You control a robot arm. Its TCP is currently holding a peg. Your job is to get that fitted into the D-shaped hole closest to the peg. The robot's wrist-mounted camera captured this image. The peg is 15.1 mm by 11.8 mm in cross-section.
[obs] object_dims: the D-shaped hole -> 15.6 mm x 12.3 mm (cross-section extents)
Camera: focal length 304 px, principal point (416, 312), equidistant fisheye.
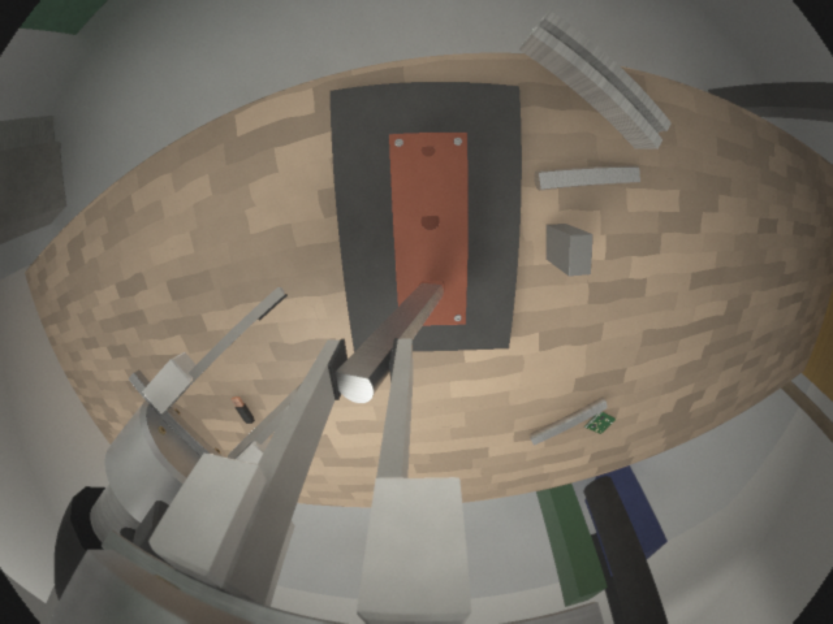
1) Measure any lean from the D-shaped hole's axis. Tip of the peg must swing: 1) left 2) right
1
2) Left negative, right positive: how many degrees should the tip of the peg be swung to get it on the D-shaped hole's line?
-17°
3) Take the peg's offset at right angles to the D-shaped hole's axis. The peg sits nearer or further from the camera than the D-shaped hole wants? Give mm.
Nearer, 1.7 mm.
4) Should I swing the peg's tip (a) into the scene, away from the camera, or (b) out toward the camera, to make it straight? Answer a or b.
b
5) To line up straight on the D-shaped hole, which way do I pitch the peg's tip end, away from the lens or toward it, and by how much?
Toward the lens, 2°
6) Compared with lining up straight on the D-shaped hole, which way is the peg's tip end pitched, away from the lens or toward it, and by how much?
Away from the lens, 2°
